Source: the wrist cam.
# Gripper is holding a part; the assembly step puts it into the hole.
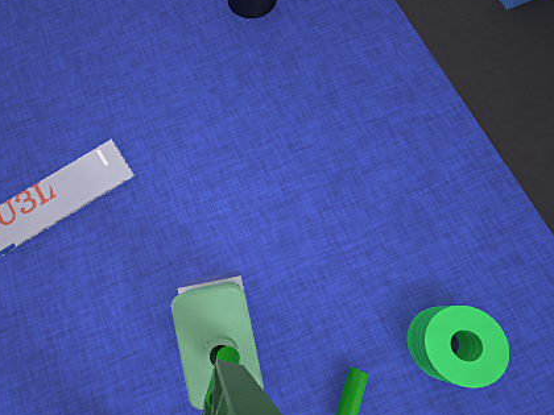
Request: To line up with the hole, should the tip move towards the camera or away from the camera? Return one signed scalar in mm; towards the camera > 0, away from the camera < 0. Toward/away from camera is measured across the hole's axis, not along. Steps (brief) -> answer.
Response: Tip at (228, 357), hole at (221, 356)
Gap along the axis ≈ 0.9 mm
Pushed straight in, it lands at (228, 356)
Its miss has a component of 0.1 px towards the camera
Scale that way ≈ 2.87 px/mm
Offset = 0.1 / 2.87 = 0.0 mm
Answer: 0.0
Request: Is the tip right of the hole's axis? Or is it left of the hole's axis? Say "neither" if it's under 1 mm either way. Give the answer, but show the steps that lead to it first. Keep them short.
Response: Tip at (228, 357), hole at (221, 356)
Gap along the axis ≈ 0.9 mm
Pushed straight in, it lands at (228, 356)
Its miss has a component of 6.9 px right
Scale that way ≈ 2.86 px/mm
Offset = 6.9 / 2.86 = 2.4 mm
Answer: Right
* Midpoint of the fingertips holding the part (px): (223, 384)
